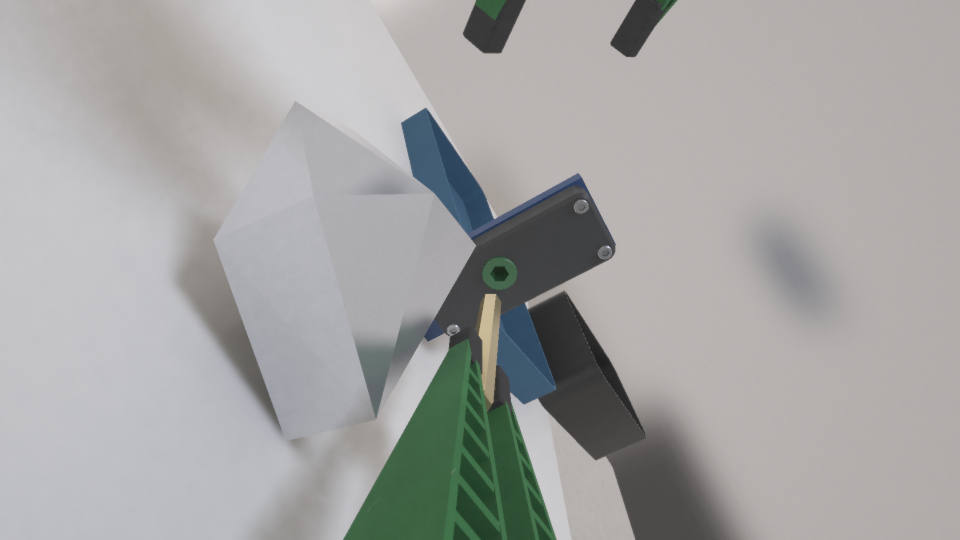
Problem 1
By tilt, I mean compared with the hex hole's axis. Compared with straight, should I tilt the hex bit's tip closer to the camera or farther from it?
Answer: Closer to the camera.

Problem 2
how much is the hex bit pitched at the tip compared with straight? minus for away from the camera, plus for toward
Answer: -6.0°

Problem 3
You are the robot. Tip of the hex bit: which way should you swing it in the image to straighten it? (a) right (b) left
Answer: b

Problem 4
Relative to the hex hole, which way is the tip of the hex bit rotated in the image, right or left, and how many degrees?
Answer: Right, 3.4 degrees

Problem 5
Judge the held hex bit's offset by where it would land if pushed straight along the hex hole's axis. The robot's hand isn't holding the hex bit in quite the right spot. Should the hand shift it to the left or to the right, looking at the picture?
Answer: It should shift it to the right.

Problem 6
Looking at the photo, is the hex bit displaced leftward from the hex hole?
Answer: Yes

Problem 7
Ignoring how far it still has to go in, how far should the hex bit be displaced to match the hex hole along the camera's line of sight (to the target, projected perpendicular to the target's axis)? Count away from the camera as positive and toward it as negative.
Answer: +4 mm

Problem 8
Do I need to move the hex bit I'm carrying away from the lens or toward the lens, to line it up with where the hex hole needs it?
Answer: I need to move it away from the lens.

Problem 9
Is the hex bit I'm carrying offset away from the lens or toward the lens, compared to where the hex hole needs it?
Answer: It's offset toward the lens.
